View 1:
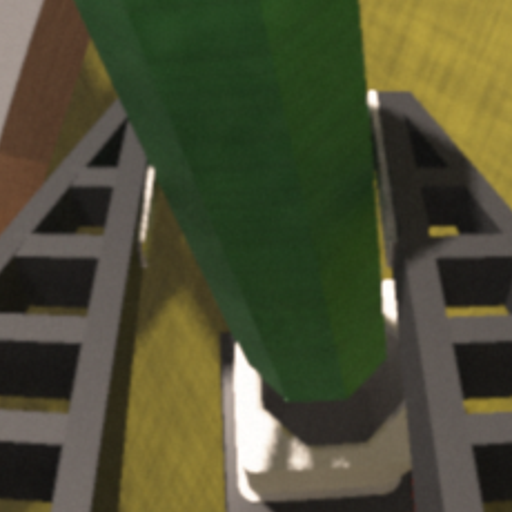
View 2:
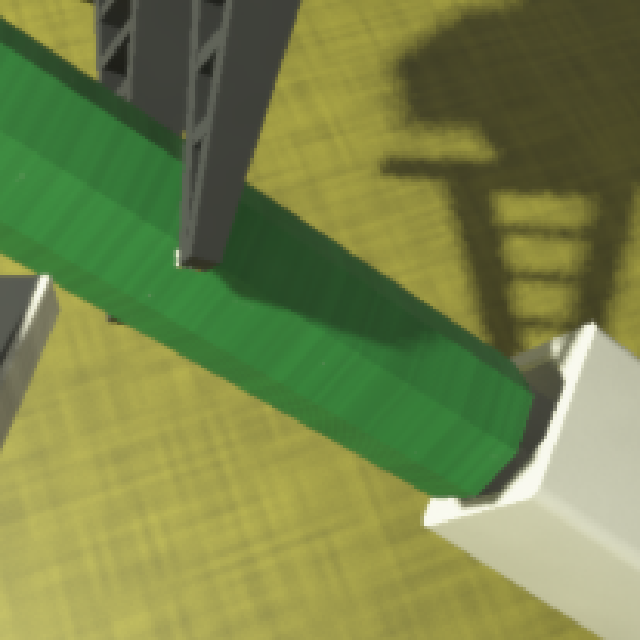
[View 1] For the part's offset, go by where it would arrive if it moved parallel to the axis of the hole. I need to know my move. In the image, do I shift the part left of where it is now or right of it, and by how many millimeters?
Right of it, 3.4 mm
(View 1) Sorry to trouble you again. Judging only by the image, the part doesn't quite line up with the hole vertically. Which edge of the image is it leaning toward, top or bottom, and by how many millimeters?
Top, 6.1 mm
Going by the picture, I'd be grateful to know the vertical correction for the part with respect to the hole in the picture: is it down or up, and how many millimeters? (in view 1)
Down, 6.1 mm
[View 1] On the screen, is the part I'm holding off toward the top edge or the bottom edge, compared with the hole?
top
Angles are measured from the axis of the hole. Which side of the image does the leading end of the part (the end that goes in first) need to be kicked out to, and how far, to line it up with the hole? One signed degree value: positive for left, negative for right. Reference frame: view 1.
8.1°
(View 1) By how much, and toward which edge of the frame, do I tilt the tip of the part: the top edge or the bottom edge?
6.3° toward the top edge
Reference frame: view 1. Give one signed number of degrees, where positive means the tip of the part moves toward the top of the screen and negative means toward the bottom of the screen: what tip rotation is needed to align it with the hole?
6.3
